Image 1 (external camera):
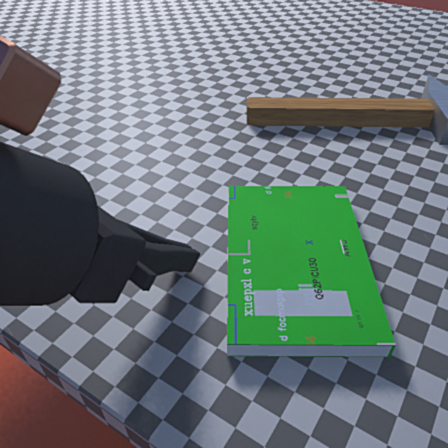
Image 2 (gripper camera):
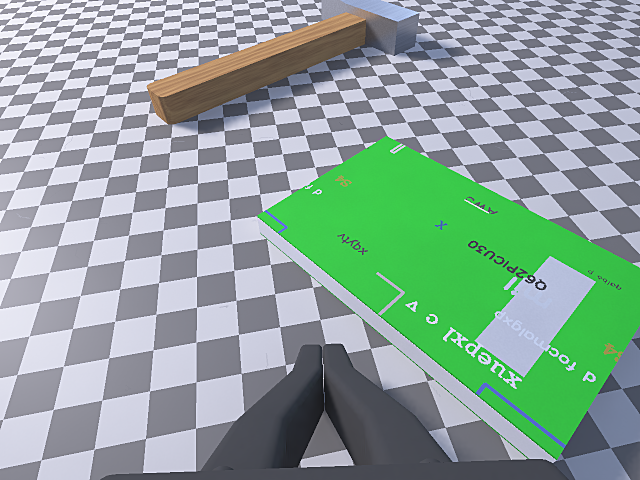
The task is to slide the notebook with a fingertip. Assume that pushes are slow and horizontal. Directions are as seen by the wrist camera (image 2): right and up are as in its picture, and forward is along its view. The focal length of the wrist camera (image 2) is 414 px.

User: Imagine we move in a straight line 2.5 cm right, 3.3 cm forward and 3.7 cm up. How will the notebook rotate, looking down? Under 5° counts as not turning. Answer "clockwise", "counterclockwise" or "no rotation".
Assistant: clockwise

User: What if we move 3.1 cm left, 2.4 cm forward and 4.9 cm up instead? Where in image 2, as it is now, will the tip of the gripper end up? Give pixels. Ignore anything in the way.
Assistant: (252, 236)

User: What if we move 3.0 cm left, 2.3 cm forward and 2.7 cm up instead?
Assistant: (253, 288)

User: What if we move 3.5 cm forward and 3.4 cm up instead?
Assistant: (322, 269)
